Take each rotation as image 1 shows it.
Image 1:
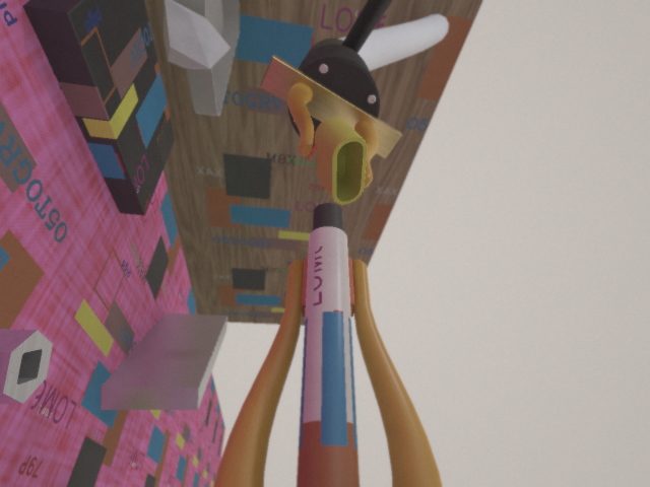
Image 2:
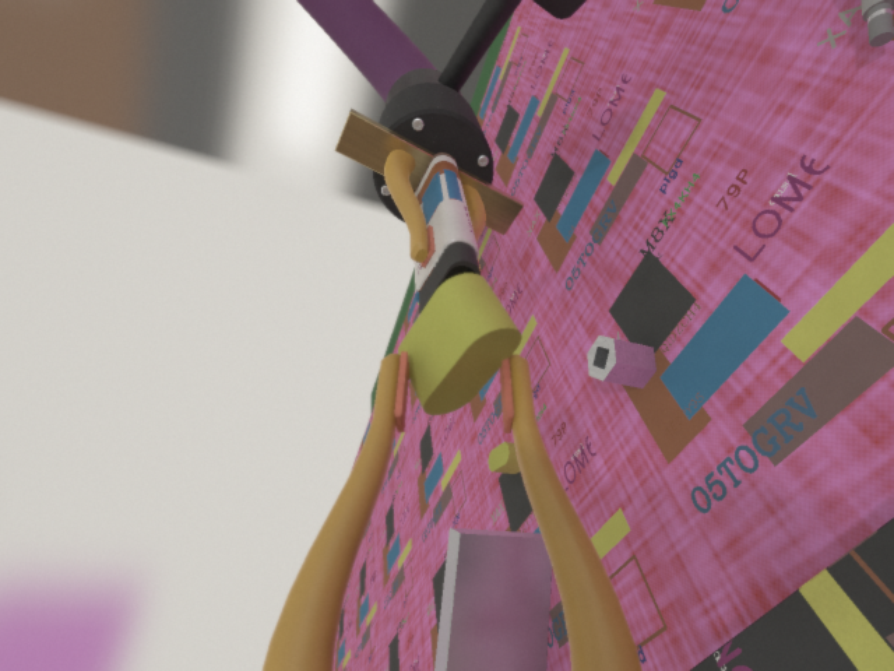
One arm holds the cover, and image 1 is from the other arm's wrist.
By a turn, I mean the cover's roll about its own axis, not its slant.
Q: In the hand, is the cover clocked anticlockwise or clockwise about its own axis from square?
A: anticlockwise
